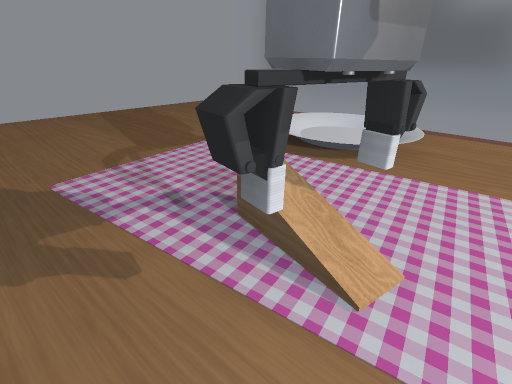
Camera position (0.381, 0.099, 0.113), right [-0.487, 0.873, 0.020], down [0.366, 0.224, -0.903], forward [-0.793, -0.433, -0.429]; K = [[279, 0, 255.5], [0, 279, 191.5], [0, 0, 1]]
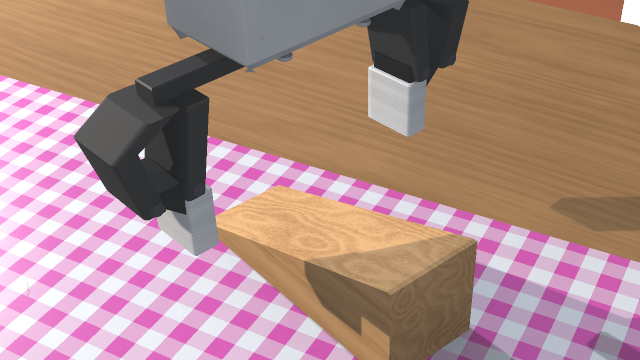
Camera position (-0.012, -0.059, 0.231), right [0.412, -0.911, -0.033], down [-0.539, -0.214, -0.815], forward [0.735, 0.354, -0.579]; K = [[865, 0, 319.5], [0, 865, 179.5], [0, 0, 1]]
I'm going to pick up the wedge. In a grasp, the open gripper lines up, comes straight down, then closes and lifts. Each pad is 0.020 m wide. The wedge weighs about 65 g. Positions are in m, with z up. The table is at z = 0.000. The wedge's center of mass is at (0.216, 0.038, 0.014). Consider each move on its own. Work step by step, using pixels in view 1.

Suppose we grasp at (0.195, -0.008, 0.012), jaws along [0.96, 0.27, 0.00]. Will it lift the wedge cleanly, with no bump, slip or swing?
Open fingertips: (234, 217) and (262, 171)
Their height above the table: 0.012 m
Way in: clear.
The fingers overlap it by 0.030 m from their tips.
They meet a corner or a slope.
That's too steep for friction to hold.
Answer: No

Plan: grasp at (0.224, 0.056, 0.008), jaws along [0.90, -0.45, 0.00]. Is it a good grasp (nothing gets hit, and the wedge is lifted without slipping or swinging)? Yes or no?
Open fingertips: (254, 256) and (355, 213)
Their height above the table: 0.008 m
Way in: clear.
The fingers overlap it by 0.017 m from their tips.
Width at the pads: 0.039 m
Once gripped, the pads press on it head-on.
Weight: about 65 g
Center of mass: (291, 212), 0.019 m horizontally from the middle of where it's gripped
The pads can hold that.
Answer: Yes

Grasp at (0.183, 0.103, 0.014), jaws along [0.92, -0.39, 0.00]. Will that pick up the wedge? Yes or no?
Open fingertips: (358, 239) and (425, 199)
Their height above the table: 0.014 m
Way in: a finger hits the wedge at (342, 229).
Answer: No

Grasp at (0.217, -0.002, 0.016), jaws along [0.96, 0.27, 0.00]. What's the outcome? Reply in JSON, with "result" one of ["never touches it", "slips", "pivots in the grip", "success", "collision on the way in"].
Open fingertips: (223, 230) and (256, 176)
Their height above the table: 0.016 m
Way in: clear.
The fingers overlap it by 0.026 m from their tips.
They meet a corner or a slope.
That's too steep for friction to hold.
Answer: {"result": "slips"}

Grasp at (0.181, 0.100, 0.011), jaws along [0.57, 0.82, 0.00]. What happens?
Open fingertips: (345, 193) and (455, 255)
Their height above the table: 0.011 m
Way in: clear.
Between the pads: nothing. They close 0.027 m to the side of it.
Answer: The fingers miss it, and close on air.
